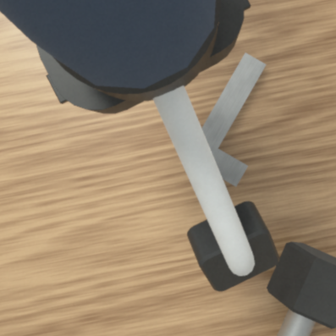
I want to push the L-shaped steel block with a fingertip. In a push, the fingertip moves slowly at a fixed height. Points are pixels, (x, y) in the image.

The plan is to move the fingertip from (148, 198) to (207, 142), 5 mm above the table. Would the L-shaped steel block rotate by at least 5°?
No.
